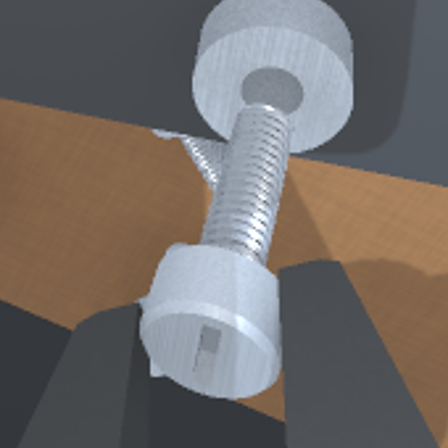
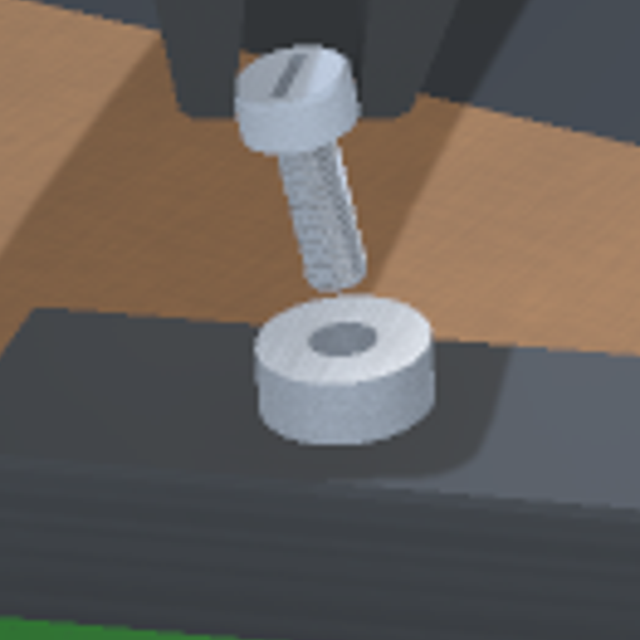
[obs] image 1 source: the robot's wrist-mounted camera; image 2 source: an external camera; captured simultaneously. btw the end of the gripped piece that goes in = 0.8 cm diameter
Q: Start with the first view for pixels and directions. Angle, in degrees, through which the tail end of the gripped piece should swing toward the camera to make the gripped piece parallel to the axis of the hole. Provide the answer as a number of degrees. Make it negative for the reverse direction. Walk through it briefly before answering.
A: Tip at [264, 124]
30 mm back along its center line: [207, 352]
If it were straight, that would be at [245, 344]
The difference has a component of 16.3 px away from the camera
At about 6.61 px/mm, that's 16.3 / 6.61 = 2.5 mm
Its tail end leans asin(2.5 / 30) = 5° that way, so its tip points toward the camera
=> 5
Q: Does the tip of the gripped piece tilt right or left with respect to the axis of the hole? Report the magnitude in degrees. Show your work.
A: Tip at [264, 124]
30 mm back along its center line: [207, 352]
If it were straight, that would be at [245, 344]
The difference has a component of 37.9 px left
At about 9.74 px/mm, that's 37.9 / 9.74 = 3.9 mm
Its tail end leans asin(3.9 / 30) = 7° that way, so its tip points right
=> right, 7°
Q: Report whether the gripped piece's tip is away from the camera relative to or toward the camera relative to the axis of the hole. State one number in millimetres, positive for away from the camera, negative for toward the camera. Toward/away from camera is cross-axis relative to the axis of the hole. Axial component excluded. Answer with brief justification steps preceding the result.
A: The first view: tip at [264, 124], hole at [272, 92]
The second view: tip at [338, 275], hole at [343, 339]
Let g be the gap along the axis, d the offset away from the first view's camera, and s the offset to the right in the first view
s ≈ -0.6 mm
In the first view it looks 4.1 mm out along the axis: 0.68 g + 0.74 d = 4.1
In the second view it looks 8.2 mm out along the axis: 0.87 g - 0.48 d - 0.11 s = 8.2
Solving: g = 8.2 mm, d = -2.0 mm
=> -2.0
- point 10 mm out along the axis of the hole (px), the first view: [267, 147]
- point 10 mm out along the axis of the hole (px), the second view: [338, 271]
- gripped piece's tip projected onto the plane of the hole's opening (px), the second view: [341, 331]
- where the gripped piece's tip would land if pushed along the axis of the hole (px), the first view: [268, 80]
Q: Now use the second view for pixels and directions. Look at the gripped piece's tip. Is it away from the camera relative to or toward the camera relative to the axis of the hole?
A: away
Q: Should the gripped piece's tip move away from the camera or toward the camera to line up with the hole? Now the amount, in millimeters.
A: toward, 2.1 mm
